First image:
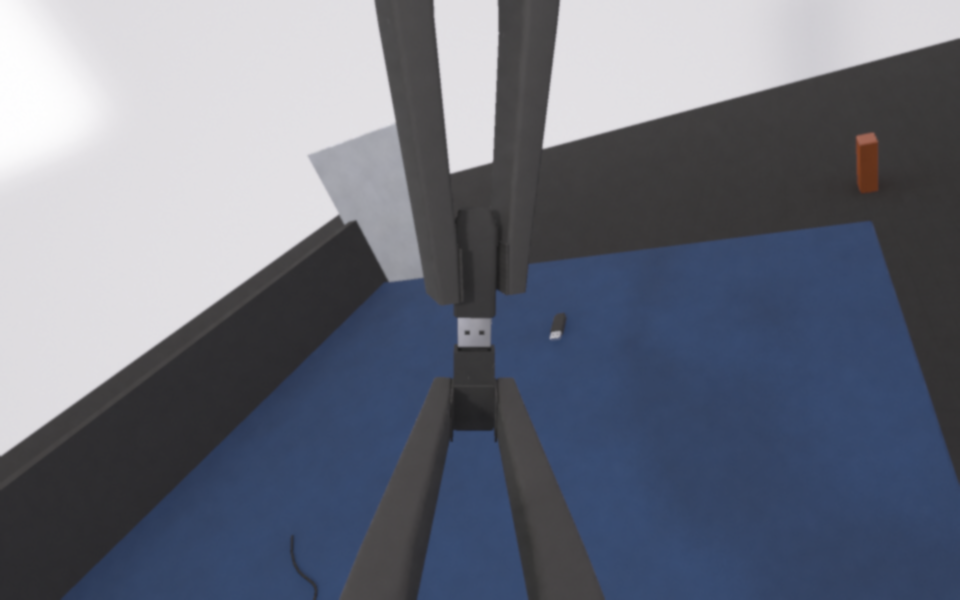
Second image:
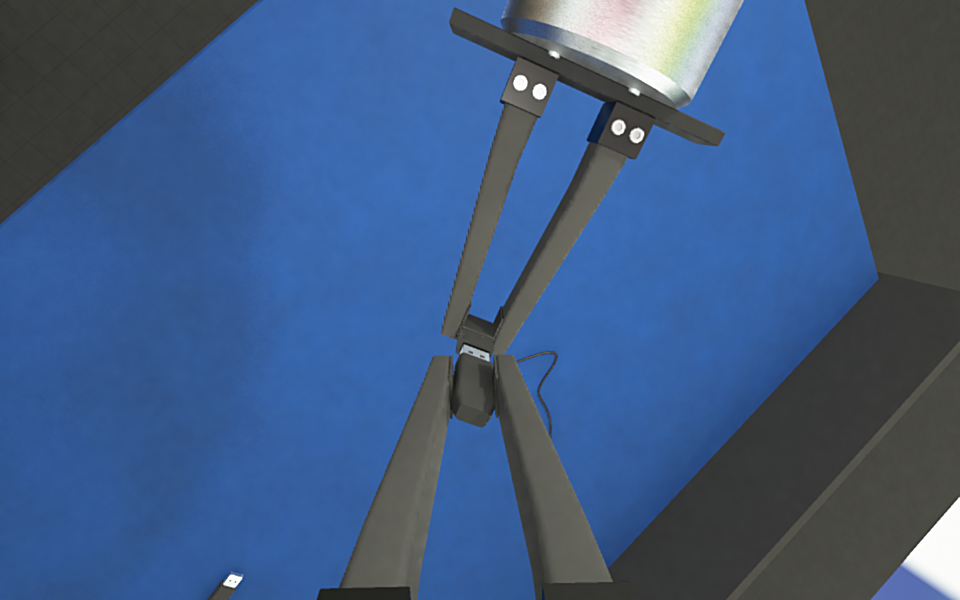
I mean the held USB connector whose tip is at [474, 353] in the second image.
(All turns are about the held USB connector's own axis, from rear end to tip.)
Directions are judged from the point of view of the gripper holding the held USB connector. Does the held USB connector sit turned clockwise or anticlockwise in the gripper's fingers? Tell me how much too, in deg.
clockwise, 23°
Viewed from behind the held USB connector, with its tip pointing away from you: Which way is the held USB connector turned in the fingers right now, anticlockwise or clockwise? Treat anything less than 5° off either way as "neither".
clockwise
